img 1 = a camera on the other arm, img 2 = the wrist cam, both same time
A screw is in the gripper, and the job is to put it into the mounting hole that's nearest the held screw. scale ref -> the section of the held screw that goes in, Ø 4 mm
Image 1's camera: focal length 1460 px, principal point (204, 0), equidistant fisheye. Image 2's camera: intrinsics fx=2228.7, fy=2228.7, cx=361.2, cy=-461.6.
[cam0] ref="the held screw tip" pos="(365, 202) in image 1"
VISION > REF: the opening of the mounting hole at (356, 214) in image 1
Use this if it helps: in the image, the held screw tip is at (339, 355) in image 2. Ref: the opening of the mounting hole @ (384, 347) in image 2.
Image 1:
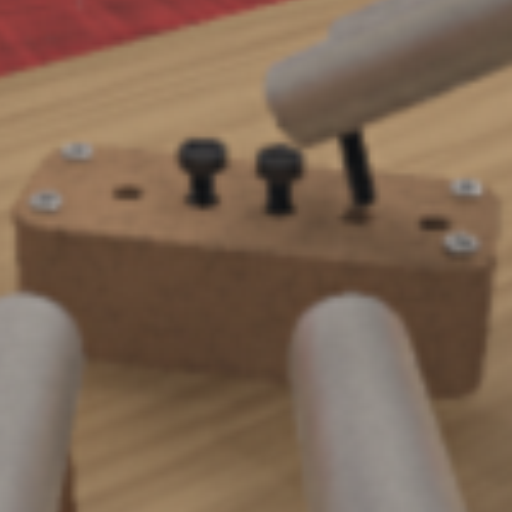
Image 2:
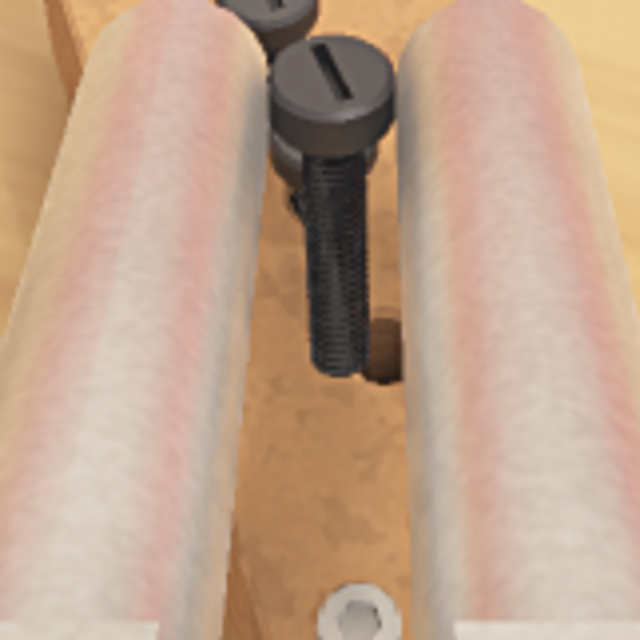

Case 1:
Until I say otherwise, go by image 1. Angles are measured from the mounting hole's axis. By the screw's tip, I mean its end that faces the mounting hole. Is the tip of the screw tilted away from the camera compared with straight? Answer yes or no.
no
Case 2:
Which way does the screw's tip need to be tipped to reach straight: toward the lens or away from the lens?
Away from the lens, by 6°.
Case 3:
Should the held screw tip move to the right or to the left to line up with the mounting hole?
Left
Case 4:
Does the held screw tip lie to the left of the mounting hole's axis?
No
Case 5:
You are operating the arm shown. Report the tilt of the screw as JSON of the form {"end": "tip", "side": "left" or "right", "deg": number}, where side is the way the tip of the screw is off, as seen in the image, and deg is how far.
{"end": "tip", "side": "right", "deg": 15}
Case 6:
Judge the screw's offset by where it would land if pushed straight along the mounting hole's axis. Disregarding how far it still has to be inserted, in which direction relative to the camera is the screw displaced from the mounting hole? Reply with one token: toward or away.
toward
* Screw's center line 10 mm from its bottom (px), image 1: (351, 141)
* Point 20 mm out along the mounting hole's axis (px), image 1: (362, 96)
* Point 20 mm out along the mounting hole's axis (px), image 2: (387, 189)
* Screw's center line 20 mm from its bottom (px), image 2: (332, 115)
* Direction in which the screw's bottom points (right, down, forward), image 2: [0.02, 0.88, 0.47]
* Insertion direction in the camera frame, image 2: [0.00, 0.72, 0.69]
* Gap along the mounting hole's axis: 4.3 mm
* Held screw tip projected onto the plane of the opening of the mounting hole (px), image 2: (340, 386)
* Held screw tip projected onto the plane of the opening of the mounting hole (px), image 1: (363, 227)
